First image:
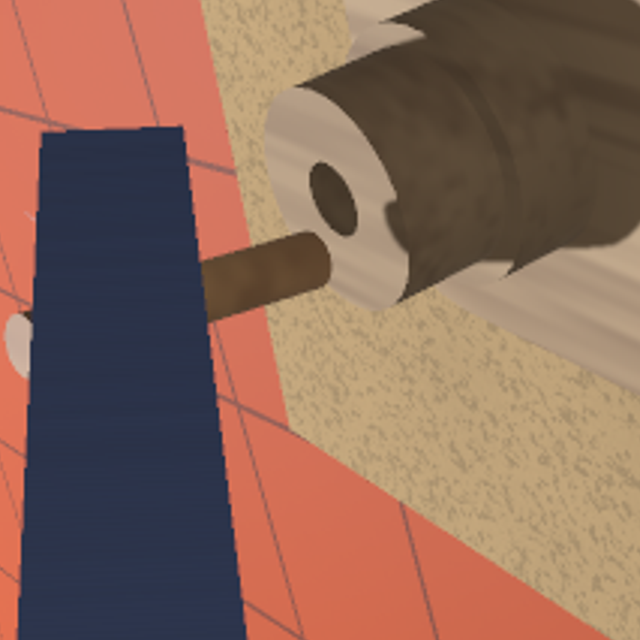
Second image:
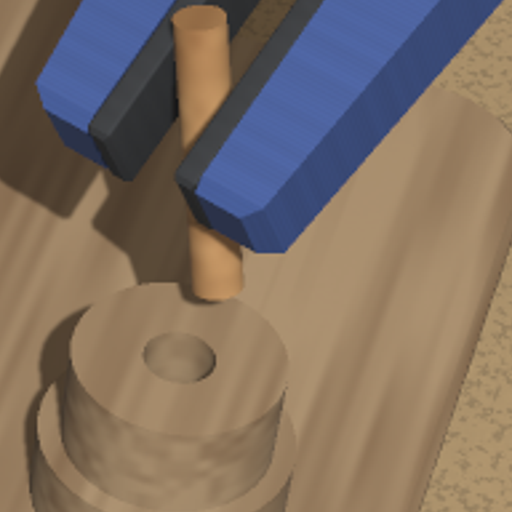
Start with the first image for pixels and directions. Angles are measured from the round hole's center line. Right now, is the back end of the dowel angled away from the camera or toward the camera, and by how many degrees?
Toward the camera, 13.3 degrees
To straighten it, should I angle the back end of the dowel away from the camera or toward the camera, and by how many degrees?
Away from the camera, 13.3 degrees
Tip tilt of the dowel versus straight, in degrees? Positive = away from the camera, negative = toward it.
+13.3°
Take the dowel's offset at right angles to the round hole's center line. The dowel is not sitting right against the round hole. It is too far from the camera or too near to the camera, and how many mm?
Too near to the camera, by 3 mm.
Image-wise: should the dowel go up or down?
Up
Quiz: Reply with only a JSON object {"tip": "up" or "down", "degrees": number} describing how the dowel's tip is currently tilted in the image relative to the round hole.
{"tip": "down", "degrees": 7.1}
